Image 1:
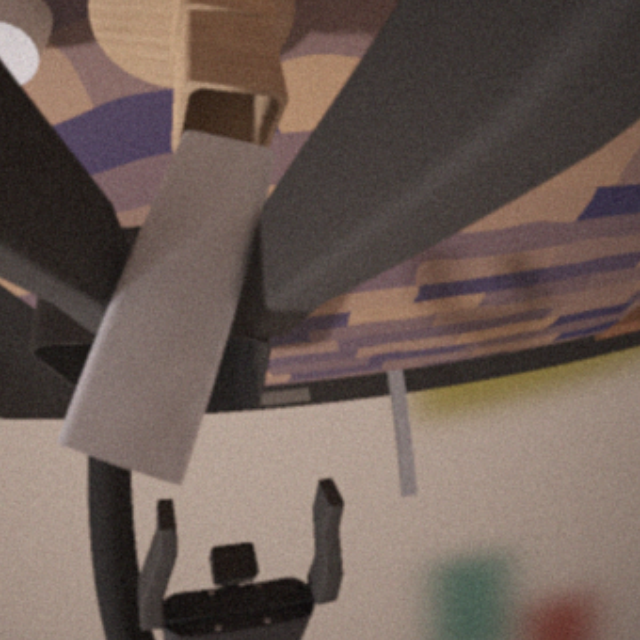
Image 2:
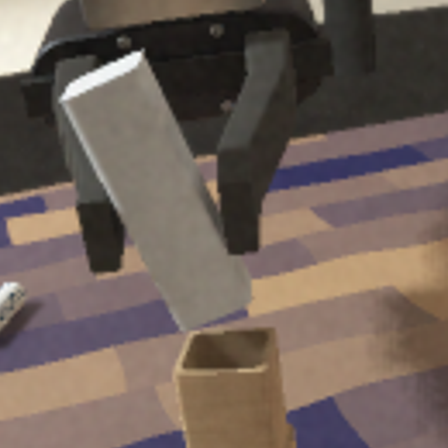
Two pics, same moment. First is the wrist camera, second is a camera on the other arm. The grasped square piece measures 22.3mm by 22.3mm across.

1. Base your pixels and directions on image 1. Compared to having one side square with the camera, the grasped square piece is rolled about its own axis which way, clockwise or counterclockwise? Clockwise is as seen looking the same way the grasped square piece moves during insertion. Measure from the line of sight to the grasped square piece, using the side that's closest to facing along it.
Counterclockwise

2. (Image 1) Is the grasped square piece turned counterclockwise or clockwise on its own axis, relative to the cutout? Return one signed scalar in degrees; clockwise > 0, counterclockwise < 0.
-9.9

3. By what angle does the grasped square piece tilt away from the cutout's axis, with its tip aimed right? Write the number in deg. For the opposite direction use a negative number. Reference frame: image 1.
17.7

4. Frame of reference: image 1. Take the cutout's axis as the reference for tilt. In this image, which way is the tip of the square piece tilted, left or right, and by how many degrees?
Right, 17.7 degrees

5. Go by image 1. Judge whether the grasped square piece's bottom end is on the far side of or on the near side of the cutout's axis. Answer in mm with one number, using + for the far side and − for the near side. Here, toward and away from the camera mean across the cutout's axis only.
-0.2
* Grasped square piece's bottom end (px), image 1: (226, 169)
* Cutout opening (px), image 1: (227, 124)
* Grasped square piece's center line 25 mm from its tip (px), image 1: (196, 254)
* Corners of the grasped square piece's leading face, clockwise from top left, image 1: (181, 128), (276, 149), (265, 205), (184, 186)
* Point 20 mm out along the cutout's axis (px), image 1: (231, 182)
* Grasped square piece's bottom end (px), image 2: (215, 301)
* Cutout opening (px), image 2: (226, 350)
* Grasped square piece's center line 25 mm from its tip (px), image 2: (177, 227)
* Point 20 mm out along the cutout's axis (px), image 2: (217, 287)
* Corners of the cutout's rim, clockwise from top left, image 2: (194, 332), (271, 330), (260, 368), (178, 371)
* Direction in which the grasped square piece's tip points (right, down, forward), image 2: [0.38, 0.84, 0.40]
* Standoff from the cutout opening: 15.7 mm
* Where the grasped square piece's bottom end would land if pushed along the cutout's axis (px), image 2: (222, 350)
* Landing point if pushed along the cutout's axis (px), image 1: (223, 124)
